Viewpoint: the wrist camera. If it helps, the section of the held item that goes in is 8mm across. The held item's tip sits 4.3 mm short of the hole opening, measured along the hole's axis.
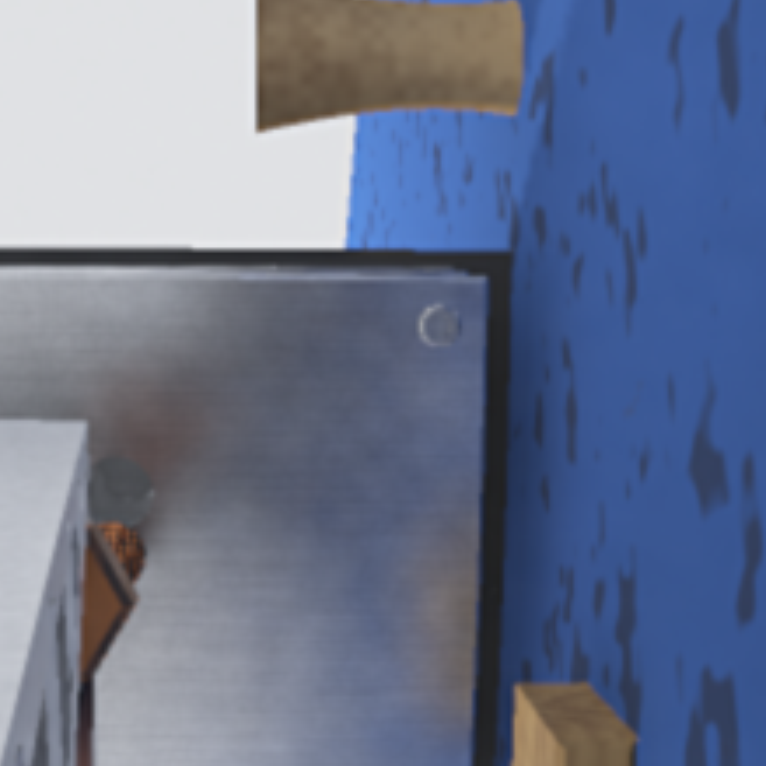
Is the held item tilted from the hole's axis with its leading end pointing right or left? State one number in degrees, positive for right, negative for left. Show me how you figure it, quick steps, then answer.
Leading end at [112, 556]
20 mm back along its center line: [91, 571]
If it were straight, that would be at [90, 600]
The difference has a component of 0.9 px right
At about 9.93 px/mm, that's 0.9 / 9.93 = 0.1 mm
Its tail end leans asin(0.1 / 20) = 0° that way
Answer: 0

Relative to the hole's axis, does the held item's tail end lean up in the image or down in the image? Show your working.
Leading end at [112, 556]
20 mm back along its center line: [91, 571]
If it were straight, that would be at [90, 600]
The difference has a component of 28.6 px up in the image
At about 9.7 px/mm, that's 28.6 / 9.7 = 2.9 mm
Its tail end leans asin(2.9 / 20) = 8° that way, so its leading end points down in the image
Answer: up

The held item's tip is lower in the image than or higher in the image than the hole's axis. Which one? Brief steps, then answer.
Leading end at [112, 556], hole at [116, 493]
Gap along the axis ≈ 4.3 mm
Pushed straight in, it lands at [116, 548]
Its miss has a component of 55.5 px down in the image
Scale that way ≈ 8.49 px/mm
Offset = 55.5 / 8.49 = 6.5 mm
Answer: lower

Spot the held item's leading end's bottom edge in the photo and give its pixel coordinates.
[112, 590]

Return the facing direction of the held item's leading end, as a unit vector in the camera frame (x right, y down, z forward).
[0.01, 0.06, 1.00]

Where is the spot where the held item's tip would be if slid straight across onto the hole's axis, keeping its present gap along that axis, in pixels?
[111, 499]
